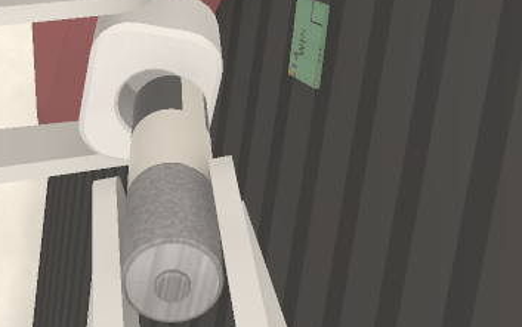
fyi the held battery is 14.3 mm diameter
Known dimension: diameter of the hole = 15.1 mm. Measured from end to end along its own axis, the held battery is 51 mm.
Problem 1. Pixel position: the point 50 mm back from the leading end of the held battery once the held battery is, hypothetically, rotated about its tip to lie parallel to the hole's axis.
(167, 285)
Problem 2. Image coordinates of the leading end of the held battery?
(170, 107)
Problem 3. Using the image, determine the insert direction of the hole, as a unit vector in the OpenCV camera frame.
[-0.02, -0.35, 0.94]
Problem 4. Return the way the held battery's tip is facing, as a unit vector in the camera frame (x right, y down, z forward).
[-0.03, -0.34, 0.94]
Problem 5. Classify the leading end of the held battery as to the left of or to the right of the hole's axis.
right
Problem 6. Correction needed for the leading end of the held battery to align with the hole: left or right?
left
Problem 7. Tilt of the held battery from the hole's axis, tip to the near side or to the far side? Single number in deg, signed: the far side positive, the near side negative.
0
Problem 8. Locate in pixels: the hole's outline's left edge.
(117, 104)
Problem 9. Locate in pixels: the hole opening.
(155, 105)
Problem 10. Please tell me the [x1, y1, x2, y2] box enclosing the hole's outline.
[117, 71, 192, 138]
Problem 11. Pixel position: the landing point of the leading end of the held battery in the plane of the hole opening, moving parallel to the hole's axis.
(170, 92)
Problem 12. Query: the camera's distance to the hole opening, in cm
17.3 cm
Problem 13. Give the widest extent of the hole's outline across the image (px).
75 px
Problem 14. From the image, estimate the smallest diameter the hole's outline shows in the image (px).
66 px
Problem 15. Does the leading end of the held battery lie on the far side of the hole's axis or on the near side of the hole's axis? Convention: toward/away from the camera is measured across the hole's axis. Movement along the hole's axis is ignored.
near side
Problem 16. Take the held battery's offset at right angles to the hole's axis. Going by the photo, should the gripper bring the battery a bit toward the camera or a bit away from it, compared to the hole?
A bit away from the camera, 3 mm.
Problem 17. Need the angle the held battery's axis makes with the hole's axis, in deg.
1°
